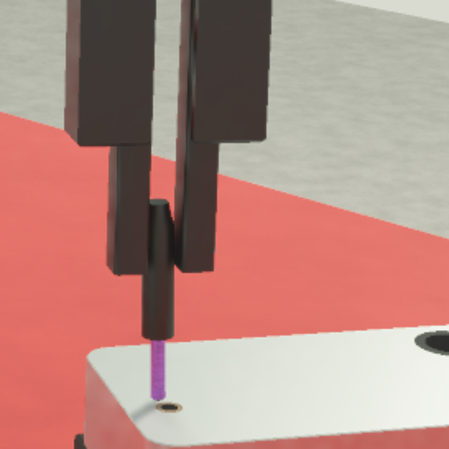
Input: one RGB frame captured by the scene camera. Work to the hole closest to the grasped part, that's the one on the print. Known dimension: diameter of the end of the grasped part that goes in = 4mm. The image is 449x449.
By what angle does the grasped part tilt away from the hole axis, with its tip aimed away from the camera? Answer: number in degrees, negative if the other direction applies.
1
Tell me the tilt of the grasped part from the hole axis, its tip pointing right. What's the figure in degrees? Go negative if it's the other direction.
2
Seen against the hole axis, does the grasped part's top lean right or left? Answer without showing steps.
Left
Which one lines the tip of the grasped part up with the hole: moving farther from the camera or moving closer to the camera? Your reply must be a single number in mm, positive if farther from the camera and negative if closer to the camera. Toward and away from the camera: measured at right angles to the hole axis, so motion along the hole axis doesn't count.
-3.0
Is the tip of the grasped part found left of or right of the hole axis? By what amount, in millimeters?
3.0 mm left
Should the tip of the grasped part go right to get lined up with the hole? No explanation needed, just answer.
Yes
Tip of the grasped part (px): [158, 398]
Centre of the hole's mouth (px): [169, 407]
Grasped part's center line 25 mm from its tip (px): [157, 309]
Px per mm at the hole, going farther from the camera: 1.4
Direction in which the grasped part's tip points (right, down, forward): [0.02, 0.96, 0.29]
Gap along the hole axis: 1.1 mm
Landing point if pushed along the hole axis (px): [157, 402]
